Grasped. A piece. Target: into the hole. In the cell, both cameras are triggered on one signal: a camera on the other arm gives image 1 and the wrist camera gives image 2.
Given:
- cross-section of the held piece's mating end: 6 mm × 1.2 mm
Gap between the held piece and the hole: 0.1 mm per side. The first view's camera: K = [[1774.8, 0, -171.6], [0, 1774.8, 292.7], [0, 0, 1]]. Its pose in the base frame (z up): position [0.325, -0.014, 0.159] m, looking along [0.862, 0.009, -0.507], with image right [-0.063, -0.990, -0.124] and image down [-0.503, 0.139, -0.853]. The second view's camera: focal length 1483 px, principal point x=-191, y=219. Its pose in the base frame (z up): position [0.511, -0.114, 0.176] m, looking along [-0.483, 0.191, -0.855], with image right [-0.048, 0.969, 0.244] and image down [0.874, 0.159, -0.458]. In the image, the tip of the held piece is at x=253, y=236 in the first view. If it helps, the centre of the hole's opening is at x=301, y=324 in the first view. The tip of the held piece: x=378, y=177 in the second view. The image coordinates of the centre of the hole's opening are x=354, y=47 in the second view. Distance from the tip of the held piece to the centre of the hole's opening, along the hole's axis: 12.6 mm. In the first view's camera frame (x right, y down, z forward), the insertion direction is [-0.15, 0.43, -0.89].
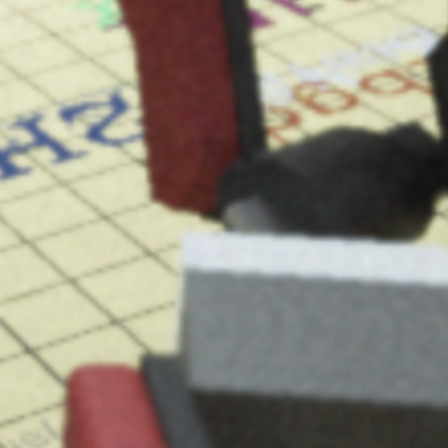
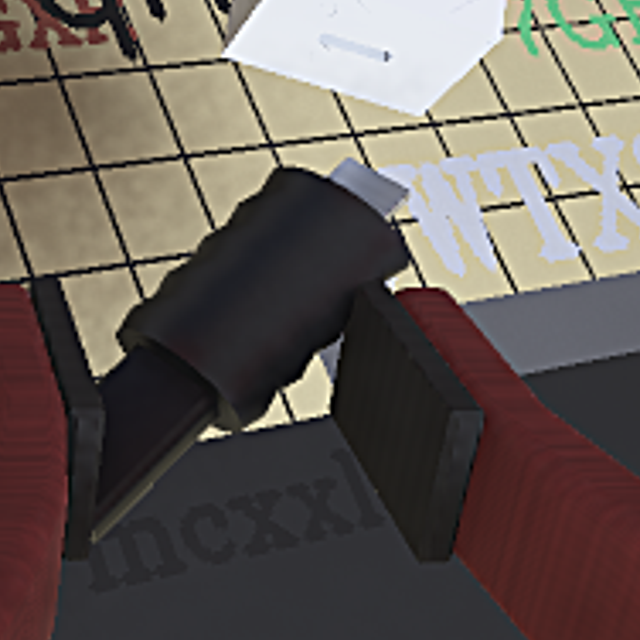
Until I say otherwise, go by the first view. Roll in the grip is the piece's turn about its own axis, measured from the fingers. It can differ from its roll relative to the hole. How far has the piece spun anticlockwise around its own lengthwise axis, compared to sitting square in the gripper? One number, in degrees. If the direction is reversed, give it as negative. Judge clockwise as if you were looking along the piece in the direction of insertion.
25
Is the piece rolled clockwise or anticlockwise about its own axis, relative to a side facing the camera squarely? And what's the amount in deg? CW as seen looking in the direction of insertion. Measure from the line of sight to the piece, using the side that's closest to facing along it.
Clockwise, 27°
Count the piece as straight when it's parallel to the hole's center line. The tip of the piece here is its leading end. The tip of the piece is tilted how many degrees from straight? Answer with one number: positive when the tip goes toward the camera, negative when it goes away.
+16°
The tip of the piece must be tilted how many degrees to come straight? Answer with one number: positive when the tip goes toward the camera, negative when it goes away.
-16°
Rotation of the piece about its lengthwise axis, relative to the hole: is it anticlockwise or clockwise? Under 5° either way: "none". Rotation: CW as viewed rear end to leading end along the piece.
Anticlockwise
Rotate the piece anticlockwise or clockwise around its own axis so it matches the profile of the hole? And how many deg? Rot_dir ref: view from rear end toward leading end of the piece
Clockwise, 28°
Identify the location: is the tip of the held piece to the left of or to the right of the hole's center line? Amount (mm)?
Left, 2 mm
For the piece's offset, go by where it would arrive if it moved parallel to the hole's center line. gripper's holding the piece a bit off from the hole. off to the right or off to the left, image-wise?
to the left
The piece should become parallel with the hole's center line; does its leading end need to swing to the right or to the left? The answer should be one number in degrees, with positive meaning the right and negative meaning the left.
27
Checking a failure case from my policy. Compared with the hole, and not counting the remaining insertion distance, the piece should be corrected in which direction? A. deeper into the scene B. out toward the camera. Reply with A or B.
A
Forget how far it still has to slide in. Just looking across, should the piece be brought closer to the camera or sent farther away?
farther away
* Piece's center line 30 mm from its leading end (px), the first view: x=400, y=171
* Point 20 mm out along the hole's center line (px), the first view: x=281, y=219
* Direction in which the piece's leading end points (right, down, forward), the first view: [-0.63, 0.22, -0.74]
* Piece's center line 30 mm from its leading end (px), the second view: x=129, y=427
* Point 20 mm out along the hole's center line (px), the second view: x=325, y=253
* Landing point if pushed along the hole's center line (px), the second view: x=395, y=49
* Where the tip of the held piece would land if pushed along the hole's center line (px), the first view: x=263, y=304
